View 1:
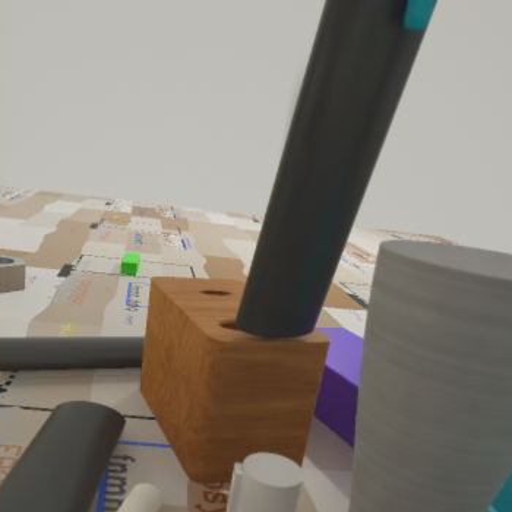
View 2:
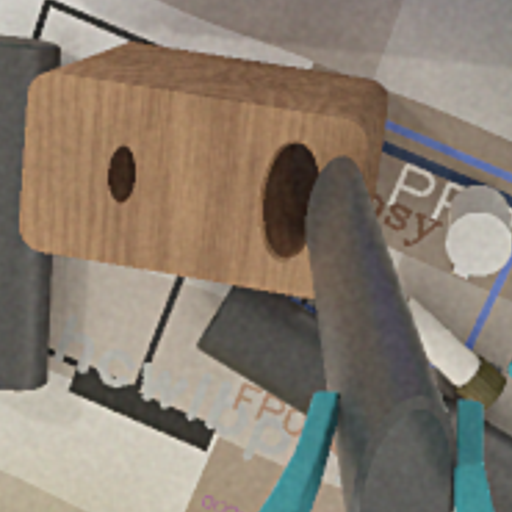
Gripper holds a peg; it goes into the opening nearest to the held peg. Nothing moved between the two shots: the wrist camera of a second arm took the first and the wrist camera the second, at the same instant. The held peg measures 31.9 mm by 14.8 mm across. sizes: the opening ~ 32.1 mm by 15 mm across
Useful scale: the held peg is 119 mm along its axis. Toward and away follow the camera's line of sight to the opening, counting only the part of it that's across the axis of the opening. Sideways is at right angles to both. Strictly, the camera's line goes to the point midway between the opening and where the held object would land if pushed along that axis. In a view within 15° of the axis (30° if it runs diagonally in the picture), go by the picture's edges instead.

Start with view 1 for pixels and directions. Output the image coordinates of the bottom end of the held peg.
[273, 328]

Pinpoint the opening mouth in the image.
[258, 325]

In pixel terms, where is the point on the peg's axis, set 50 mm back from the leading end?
[317, 196]

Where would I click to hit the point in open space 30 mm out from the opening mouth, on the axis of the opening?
[271, 248]

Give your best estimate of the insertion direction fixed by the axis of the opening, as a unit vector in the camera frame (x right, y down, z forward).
[-0.12, 0.93, 0.35]

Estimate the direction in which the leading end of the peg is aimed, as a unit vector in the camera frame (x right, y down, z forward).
[-0.18, 0.82, 0.54]

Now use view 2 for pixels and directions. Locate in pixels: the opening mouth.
[290, 202]

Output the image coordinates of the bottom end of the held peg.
[335, 213]

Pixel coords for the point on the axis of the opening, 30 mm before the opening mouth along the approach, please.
[266, 241]

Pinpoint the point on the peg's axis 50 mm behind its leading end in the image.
[354, 295]

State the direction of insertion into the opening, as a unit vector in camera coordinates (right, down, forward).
[0.10, -0.18, 0.98]

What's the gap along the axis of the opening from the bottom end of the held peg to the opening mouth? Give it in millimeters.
2.9 mm

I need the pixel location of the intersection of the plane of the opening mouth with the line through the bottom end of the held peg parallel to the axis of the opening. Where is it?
[336, 209]

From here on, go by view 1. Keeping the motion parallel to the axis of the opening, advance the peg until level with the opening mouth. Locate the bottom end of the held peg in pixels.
[272, 336]

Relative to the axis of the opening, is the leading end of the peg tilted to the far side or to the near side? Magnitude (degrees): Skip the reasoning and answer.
far side, 11.5 degrees

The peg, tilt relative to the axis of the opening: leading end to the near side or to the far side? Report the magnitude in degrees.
far side, 11.5 degrees

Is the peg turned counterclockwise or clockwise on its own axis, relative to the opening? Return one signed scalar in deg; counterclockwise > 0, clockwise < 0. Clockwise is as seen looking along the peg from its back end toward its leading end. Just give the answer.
-0.8

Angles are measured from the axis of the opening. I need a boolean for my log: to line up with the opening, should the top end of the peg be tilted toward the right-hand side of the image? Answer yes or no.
no

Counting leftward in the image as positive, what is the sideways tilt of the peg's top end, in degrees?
-6.4°

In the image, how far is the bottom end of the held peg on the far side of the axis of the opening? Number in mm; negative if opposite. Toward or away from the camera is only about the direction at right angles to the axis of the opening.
-10.6

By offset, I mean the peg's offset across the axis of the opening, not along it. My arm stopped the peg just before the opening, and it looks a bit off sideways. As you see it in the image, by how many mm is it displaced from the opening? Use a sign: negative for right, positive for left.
-6.0 mm

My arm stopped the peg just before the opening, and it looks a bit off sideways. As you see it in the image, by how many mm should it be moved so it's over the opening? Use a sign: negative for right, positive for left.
+6.0 mm

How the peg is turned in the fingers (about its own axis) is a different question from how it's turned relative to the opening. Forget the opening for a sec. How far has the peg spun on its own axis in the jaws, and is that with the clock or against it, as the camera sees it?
8.1 degrees with the clock

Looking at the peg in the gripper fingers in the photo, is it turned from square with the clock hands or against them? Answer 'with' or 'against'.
with
